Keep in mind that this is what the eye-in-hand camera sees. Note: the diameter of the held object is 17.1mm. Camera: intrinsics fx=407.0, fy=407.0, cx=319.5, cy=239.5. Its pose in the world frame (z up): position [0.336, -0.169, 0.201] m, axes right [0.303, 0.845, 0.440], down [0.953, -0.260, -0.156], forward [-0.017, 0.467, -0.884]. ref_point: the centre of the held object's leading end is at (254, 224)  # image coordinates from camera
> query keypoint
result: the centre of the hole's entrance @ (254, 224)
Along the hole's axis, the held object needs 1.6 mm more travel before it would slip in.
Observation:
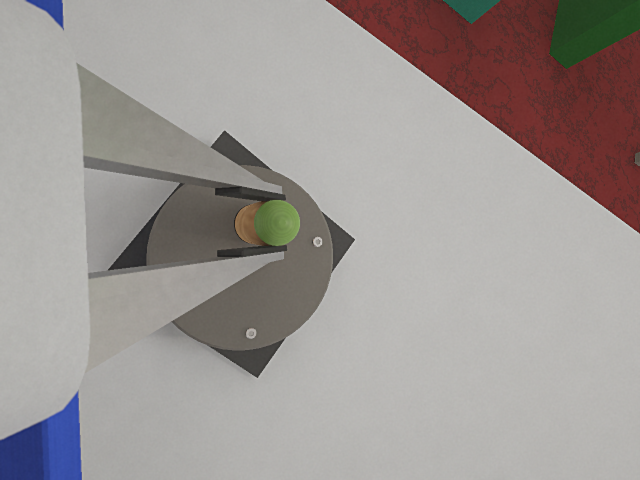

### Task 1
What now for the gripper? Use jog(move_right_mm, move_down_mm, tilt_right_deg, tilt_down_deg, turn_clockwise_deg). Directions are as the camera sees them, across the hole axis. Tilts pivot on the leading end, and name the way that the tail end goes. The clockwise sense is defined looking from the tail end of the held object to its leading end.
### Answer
jog(0.0, -0.1, 0, -1, 0)
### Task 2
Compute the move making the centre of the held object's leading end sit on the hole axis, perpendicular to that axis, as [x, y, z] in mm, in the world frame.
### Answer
[-0.1, 0.0, 0.0]
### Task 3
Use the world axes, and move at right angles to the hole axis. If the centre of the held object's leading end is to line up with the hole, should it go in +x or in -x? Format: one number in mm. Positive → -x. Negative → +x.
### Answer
0.1
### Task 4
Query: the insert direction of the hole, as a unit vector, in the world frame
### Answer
[-0.13, 0.17, -0.98]
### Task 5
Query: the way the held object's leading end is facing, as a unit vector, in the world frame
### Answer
[-0.14, 0.17, -0.98]
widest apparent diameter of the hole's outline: 40 px
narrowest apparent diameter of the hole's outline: 39 px
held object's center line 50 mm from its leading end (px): (282, 222)
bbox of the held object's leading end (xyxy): [236, 205, 272, 242]
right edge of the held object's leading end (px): (272, 224)
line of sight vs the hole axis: 10 degrees
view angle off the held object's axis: 10 degrees
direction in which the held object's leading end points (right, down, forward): [-0.33, -0.03, 0.94]
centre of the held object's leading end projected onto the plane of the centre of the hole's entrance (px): (254, 224)
